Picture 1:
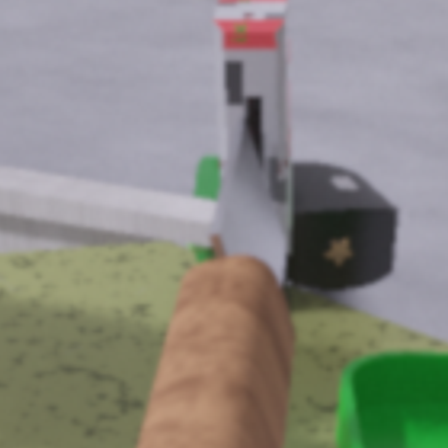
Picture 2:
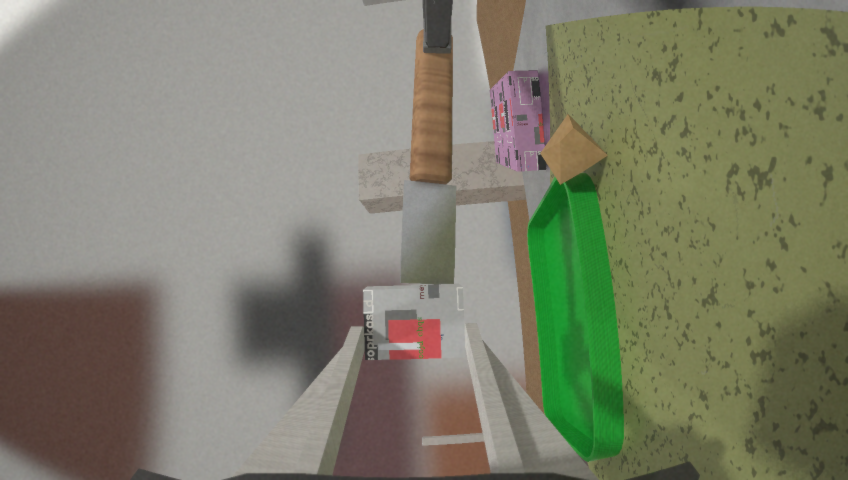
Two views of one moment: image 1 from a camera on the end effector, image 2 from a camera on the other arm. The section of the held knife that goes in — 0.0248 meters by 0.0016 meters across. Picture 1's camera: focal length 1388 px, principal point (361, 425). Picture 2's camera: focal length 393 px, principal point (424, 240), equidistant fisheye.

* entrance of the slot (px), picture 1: (255, 168)
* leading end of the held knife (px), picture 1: (263, 181)
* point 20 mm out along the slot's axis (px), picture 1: (251, 209)
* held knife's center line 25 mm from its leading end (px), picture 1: (251, 243)
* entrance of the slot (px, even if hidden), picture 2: (422, 285)
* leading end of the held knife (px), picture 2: (427, 284)
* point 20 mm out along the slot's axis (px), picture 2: (421, 241)
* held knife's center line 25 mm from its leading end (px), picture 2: (429, 228)
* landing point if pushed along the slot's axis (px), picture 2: (427, 285)
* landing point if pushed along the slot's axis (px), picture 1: (263, 179)
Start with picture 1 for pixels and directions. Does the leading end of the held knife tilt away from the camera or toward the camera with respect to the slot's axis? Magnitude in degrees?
toward, 4°
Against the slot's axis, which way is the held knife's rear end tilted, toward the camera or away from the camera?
away
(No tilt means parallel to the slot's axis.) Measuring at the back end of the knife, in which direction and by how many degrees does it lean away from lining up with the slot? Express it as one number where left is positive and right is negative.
+2°
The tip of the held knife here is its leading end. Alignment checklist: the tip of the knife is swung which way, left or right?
right
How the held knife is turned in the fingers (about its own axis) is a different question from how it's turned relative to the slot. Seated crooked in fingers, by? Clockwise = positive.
-15°
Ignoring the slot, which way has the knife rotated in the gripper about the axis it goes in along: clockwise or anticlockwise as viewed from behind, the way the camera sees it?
anticlockwise
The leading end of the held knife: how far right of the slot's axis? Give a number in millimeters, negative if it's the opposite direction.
1.5
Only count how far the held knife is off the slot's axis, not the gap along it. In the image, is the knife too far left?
No
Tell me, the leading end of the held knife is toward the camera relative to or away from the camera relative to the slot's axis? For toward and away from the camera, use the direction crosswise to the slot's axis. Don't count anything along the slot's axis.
away
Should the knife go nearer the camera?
Yes
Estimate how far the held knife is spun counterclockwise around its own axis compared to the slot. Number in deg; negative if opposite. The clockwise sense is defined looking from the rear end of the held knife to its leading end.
15
